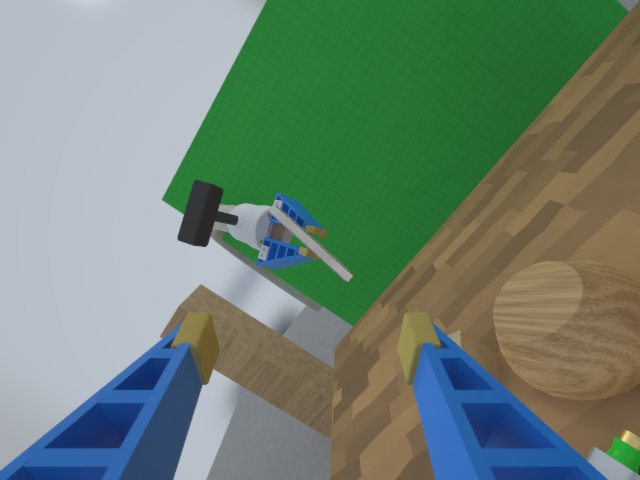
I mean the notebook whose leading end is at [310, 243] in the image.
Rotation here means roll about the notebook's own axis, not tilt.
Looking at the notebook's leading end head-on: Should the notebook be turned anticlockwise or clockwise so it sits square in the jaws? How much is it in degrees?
Anticlockwise, 26°
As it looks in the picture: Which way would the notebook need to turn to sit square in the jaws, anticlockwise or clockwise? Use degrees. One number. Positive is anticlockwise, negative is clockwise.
26
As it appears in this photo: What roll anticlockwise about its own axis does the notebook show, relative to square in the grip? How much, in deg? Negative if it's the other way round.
-26
